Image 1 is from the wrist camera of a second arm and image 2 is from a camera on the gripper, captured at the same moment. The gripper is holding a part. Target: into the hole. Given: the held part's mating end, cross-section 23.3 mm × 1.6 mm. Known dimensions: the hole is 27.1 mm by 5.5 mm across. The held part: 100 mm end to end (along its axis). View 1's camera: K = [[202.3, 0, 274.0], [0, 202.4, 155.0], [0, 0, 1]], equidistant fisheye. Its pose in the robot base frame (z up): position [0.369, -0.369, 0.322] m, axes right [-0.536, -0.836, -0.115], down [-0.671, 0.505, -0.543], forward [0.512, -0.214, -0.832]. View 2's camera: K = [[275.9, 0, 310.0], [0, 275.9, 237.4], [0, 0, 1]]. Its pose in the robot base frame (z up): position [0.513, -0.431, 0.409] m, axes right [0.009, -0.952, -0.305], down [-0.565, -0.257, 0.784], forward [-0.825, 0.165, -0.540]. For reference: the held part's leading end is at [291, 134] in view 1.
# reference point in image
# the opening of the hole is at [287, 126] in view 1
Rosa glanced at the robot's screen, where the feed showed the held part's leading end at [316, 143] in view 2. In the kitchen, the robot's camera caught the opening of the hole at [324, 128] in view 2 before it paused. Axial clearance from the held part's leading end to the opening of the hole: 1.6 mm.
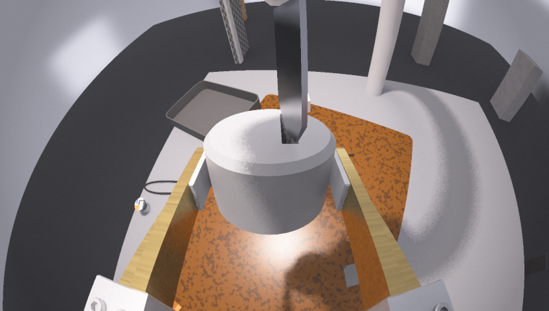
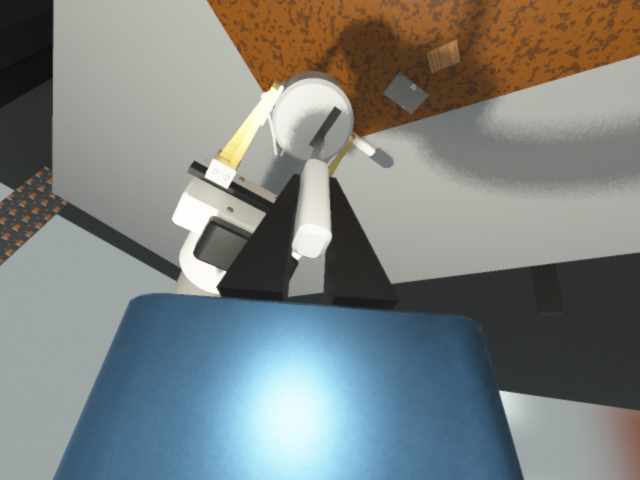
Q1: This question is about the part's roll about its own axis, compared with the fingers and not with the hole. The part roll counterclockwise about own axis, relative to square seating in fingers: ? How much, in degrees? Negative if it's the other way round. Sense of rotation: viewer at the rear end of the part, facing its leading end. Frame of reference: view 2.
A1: -16
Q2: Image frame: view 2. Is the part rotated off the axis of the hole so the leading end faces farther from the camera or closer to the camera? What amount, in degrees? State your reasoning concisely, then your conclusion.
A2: Leading end at [316, 143]
50 mm back along its center line: [314, 179]
If it were straight, that would be at [320, 180]
The difference has a component of 2.3 px closer to the camera
At about 1.9 px/mm, that's 2.3 / 1.9 = 1.2 mm
Its rear end leans asin(1.2 / 50) = 1° that way, so its leading end points farther from the camera
So: Farther, 1°
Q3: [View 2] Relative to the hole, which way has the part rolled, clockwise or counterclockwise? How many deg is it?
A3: Counterclockwise, 14°
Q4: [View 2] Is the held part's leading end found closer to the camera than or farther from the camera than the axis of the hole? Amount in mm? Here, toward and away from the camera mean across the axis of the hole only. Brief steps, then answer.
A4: View 2: leading end at [316, 143], hole at [324, 128]
View 1: leading end at [291, 134], hole at [287, 126]
Let g be the gap along the axis, d the offset away from view 2's camera, and s the offset to the right in view 2
s ≈ -6.7 mm
In view 2 it looks 7.2 mm out along the axis: 0.3 g + 0.95 d + 0.06 s = 7.2
In view 1 it looks -2.7 mm out along the axis: 0.91 g - 0.27 d + 0.31 s = -2.7
Solving: g = 1.5 mm, d = 7.5 mm
So: Farther, 7.5 mm
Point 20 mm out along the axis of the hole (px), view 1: [289, 73]
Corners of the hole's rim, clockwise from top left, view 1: [279, 113], [292, 113], [298, 143], [281, 143]
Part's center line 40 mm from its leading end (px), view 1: [286, 6]
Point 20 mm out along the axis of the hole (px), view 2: [327, 140]
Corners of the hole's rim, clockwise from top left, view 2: [334, 105], [342, 111], [315, 149], [308, 144]
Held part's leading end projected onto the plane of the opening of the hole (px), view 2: [315, 142]
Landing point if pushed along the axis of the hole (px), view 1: [290, 138]
